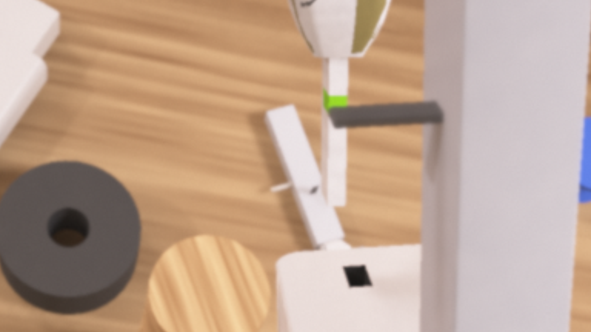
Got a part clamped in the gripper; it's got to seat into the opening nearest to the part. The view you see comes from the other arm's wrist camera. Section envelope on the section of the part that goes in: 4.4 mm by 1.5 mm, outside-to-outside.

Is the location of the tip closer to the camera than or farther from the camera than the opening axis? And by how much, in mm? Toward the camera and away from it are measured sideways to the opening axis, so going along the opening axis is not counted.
Closer, 2 mm
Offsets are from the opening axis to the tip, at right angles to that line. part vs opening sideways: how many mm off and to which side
2 mm, left
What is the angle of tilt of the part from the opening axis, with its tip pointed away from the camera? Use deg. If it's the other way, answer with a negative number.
-5
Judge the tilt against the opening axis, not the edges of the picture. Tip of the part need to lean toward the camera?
No
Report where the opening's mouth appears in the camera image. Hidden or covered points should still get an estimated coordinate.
(357, 276)
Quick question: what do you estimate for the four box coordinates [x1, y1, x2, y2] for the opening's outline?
[342, 264, 372, 287]
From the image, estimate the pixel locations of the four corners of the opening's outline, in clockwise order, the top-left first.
(342, 266), (364, 264), (372, 286), (349, 287)
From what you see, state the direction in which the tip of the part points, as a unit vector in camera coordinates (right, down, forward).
[0.00, 0.92, 0.38]
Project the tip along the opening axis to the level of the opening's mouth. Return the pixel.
(334, 286)
